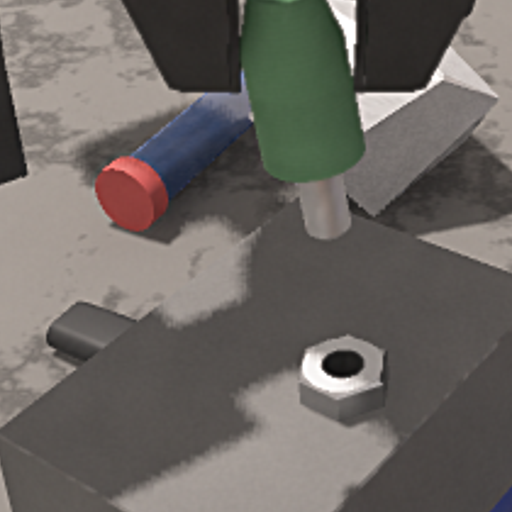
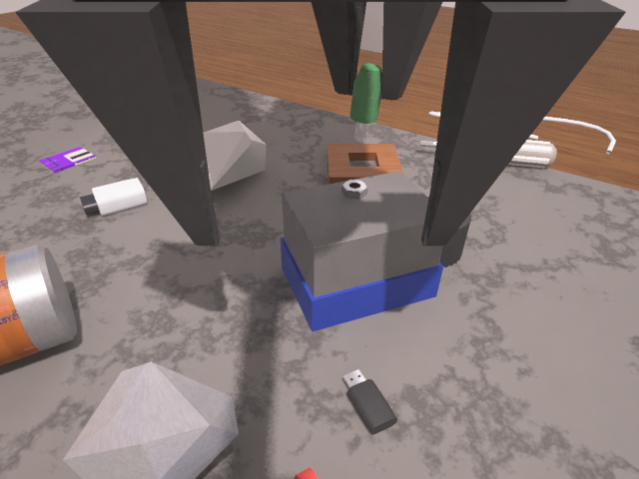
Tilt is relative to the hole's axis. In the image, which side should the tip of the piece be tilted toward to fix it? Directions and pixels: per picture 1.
Left

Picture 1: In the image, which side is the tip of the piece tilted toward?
Right

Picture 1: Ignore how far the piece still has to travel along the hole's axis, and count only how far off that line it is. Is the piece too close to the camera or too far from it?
Too close

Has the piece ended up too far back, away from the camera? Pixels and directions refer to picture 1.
No

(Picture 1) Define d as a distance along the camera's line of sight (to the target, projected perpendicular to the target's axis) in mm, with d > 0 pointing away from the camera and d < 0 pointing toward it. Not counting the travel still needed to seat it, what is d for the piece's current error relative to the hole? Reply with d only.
-2.1
